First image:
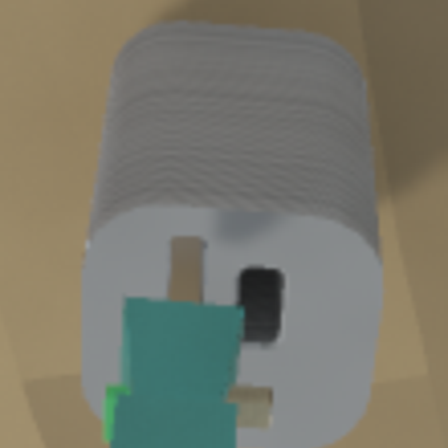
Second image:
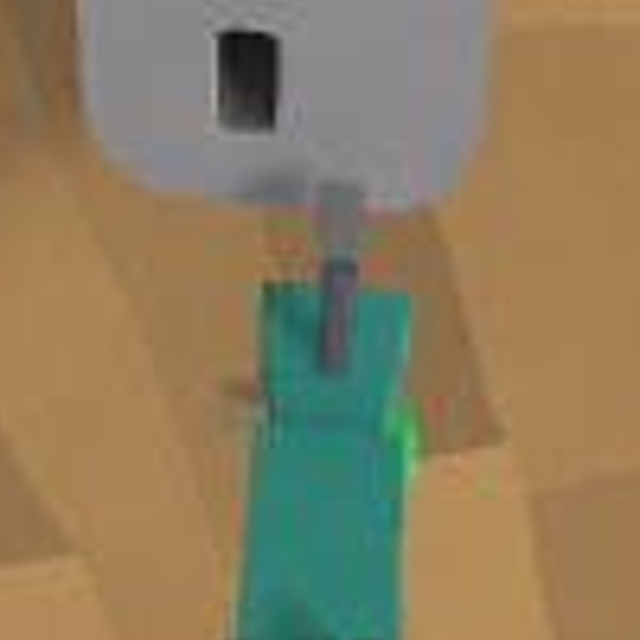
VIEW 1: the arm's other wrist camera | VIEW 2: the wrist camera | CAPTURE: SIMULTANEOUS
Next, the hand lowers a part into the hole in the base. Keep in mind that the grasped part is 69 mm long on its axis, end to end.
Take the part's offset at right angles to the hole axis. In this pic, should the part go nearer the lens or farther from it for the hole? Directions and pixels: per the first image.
Farther
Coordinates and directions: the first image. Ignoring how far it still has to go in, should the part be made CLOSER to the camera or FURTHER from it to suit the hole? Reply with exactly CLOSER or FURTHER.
FURTHER
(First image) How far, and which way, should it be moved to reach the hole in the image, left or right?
7.6 mm right
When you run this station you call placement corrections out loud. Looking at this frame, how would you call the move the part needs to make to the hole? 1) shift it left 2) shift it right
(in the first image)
2
